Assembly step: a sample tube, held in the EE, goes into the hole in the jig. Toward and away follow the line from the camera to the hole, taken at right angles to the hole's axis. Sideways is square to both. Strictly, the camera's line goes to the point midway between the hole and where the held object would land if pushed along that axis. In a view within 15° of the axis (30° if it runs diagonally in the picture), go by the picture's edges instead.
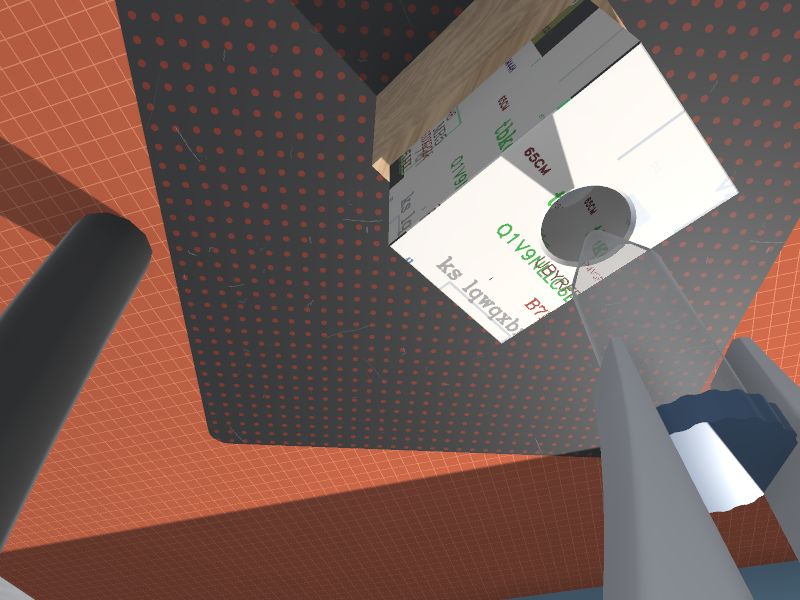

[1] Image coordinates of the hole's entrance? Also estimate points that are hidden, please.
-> [586, 227]
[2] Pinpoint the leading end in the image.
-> [595, 238]
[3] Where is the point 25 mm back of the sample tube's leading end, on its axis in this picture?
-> [621, 289]
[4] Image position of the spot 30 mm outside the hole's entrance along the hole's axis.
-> [615, 285]
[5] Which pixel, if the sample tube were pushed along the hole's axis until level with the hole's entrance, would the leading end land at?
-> [587, 223]
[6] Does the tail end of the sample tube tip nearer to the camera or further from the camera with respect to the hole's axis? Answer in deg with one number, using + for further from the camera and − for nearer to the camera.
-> 0
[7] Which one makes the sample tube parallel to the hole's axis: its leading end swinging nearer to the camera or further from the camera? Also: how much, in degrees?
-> 0 degrees
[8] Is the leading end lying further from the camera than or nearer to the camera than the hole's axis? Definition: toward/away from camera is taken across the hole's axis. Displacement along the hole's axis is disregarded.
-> nearer
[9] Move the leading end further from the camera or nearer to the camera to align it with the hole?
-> further
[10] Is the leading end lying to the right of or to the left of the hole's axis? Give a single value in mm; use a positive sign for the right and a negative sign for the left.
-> 0.8
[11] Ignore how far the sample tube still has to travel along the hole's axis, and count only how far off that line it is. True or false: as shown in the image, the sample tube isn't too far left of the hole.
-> True
